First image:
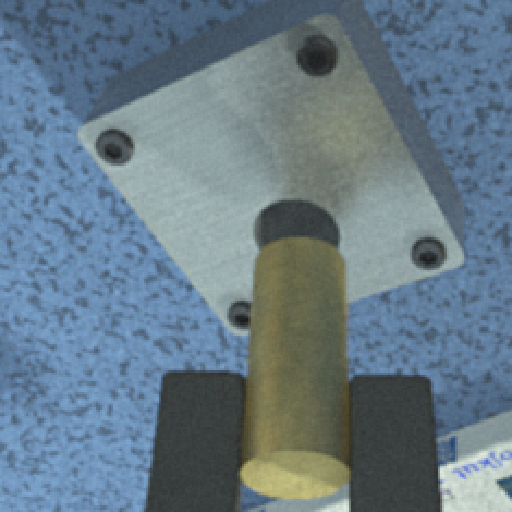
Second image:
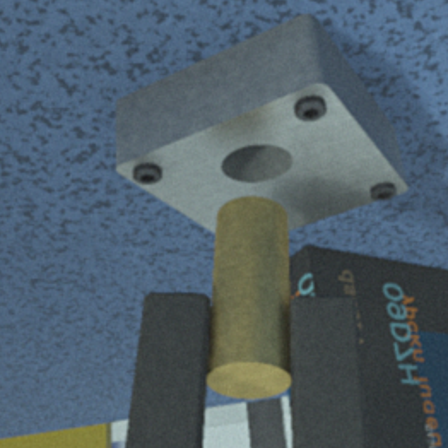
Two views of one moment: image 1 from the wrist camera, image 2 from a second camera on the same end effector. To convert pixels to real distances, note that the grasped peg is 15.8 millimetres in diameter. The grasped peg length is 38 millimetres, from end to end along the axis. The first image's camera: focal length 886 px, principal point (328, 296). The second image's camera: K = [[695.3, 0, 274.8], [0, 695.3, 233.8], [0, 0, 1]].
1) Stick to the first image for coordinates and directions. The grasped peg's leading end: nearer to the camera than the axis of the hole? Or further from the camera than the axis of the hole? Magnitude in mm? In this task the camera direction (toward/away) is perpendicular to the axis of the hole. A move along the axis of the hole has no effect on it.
nearer, 3.0 mm

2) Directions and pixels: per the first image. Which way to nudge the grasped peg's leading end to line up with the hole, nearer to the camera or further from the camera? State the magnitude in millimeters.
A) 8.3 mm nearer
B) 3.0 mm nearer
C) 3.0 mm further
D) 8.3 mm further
C

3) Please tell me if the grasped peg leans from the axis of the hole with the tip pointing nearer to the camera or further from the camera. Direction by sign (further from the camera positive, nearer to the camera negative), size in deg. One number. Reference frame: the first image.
-10

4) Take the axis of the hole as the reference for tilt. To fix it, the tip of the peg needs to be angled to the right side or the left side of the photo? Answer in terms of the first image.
It needs to be angled to the right side.

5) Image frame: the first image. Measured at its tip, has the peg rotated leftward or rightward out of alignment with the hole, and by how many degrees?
Leftward, 8°

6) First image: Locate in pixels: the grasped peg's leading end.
(300, 267)

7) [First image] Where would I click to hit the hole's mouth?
(296, 235)

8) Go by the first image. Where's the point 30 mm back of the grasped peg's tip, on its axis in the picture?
(296, 423)

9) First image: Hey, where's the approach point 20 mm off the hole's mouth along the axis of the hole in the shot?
(280, 309)

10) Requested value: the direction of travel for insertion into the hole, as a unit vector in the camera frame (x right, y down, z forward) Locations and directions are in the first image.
[0.11, -0.66, 0.74]

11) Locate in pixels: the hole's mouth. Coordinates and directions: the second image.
(257, 164)

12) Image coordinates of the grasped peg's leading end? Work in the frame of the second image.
(252, 219)

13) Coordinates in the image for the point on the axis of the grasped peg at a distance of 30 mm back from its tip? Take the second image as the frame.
(249, 340)

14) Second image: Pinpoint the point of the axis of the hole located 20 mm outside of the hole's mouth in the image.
(266, 245)

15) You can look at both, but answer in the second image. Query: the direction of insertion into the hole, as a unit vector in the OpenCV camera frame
[-0.11, -0.90, 0.43]

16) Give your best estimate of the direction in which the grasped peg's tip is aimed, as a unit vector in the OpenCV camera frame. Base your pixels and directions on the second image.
[0.00, -0.80, 0.60]

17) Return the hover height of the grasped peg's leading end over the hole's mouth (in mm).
12.2 mm

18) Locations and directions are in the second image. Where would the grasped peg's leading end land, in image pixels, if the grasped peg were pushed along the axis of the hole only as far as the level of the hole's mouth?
(247, 171)

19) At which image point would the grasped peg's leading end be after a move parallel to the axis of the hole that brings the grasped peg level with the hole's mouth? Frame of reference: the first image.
(308, 224)

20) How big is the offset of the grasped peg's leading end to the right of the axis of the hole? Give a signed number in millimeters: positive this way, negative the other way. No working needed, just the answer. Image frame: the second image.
-2.4
